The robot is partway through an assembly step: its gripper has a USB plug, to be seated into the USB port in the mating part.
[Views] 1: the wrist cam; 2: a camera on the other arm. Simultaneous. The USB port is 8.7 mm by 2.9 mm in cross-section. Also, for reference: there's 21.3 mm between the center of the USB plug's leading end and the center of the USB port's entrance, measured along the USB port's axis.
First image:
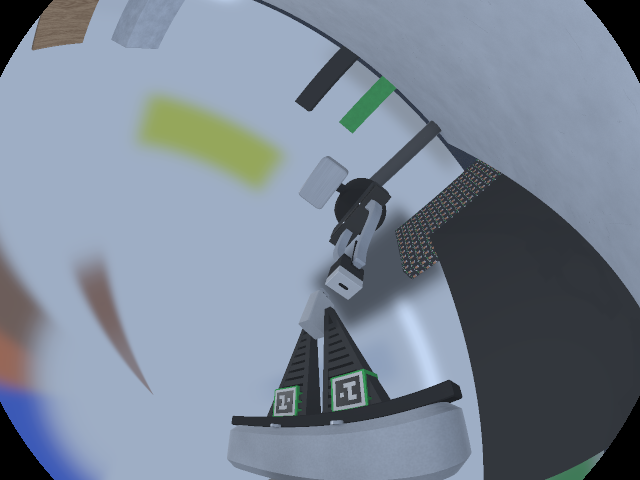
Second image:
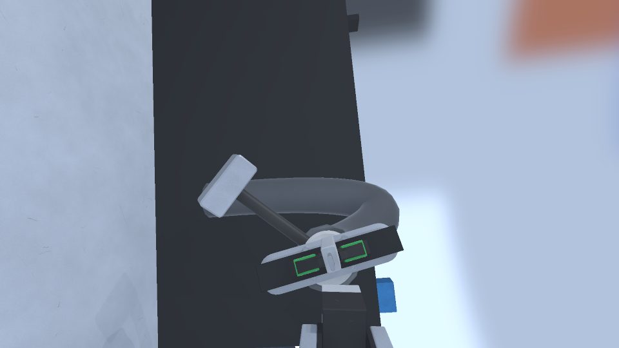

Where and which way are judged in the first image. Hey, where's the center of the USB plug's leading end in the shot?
x=324, y=292
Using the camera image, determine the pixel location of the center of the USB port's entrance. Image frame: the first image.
x=343, y=286
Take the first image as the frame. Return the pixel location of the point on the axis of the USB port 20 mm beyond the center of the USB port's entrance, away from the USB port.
x=339, y=304
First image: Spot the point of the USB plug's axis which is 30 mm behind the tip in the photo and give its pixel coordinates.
x=313, y=327
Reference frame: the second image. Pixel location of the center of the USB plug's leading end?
x=331, y=263
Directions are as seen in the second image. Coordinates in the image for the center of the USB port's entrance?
x=340, y=308
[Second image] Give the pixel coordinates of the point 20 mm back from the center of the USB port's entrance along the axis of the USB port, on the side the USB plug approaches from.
x=337, y=291
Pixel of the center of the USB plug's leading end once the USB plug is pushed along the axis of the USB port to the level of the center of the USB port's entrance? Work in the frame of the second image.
x=333, y=278
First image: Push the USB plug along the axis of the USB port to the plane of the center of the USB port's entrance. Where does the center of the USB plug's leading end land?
x=330, y=273
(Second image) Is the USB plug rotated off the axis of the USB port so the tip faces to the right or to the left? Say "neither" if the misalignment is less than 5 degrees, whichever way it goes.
neither
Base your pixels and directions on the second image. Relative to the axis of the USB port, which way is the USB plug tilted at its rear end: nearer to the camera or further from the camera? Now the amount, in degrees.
0.0 degrees
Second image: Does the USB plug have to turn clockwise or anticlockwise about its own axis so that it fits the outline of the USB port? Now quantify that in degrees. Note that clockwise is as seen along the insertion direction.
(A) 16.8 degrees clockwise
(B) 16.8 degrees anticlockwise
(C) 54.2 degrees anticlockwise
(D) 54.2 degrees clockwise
B
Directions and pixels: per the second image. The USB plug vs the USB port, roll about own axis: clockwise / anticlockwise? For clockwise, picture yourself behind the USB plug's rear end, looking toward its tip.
Clockwise
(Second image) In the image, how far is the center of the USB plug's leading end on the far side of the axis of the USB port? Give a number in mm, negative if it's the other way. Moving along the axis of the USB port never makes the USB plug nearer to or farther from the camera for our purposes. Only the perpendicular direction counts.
-14.5
